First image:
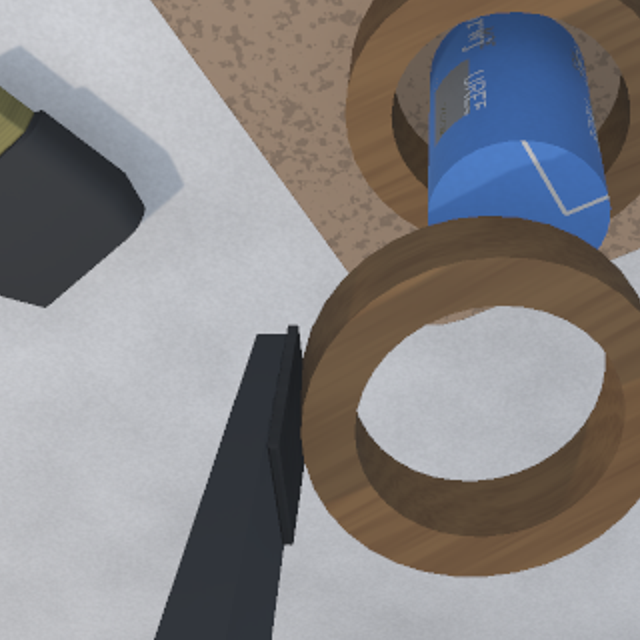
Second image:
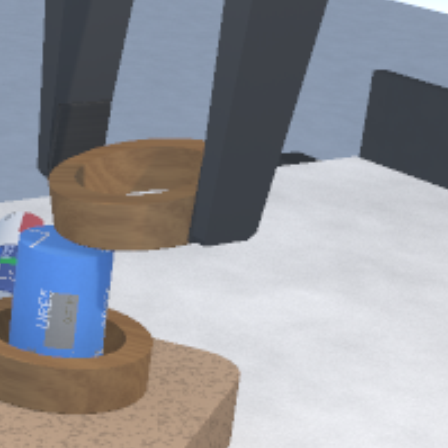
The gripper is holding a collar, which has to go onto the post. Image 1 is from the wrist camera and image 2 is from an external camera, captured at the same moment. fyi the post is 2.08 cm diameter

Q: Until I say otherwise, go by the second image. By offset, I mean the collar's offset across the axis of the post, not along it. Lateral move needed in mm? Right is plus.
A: -17 mm

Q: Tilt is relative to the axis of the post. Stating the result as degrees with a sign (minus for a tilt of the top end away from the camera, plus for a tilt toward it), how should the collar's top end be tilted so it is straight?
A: -4°

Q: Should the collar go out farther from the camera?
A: No

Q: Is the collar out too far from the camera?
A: Yes

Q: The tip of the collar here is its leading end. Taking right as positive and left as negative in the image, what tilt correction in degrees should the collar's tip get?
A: -12°

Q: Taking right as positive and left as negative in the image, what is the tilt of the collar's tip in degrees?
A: 12°

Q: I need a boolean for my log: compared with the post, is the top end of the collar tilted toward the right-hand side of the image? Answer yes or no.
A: no
